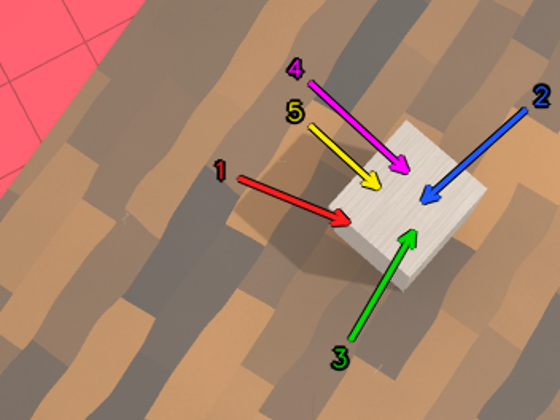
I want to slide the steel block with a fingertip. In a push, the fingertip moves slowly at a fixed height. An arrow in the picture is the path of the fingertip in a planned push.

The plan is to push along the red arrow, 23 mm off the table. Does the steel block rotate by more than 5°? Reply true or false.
true
